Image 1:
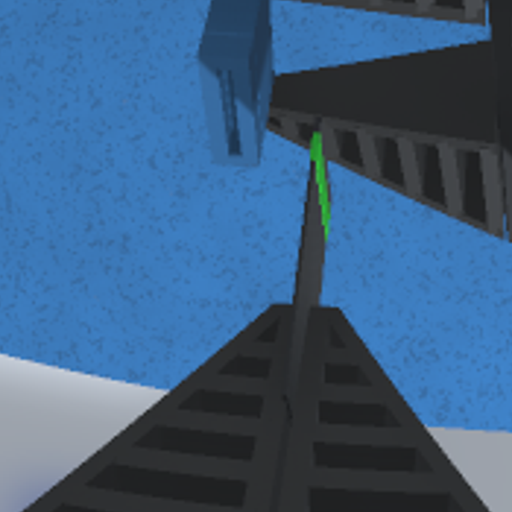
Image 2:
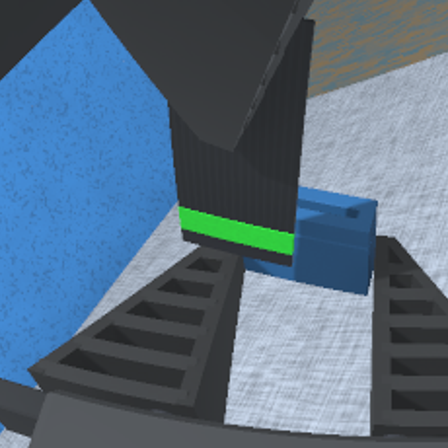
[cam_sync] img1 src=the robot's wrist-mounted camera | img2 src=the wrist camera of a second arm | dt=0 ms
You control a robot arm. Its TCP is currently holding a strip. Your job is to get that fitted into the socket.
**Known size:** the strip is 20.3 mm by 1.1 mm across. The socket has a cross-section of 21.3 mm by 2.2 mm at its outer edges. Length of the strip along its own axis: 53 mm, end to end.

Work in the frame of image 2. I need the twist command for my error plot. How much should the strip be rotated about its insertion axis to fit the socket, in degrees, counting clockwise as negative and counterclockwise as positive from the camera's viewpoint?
-4°
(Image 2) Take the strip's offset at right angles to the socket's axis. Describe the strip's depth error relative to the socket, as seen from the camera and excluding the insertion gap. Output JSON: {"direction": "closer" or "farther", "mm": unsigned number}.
{"direction": "closer", "mm": 11.4}
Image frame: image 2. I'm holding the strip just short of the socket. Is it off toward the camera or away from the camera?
It's off toward the camera.
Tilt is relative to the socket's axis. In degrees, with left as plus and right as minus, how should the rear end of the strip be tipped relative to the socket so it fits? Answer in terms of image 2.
+6°
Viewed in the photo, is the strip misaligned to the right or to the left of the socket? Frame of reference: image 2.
Left
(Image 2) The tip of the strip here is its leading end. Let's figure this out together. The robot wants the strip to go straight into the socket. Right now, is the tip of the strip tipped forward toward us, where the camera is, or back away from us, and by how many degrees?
Back away from us, 2 degrees.
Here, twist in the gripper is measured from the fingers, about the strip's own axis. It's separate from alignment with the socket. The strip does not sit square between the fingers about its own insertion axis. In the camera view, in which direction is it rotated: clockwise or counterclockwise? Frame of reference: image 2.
Counterclockwise
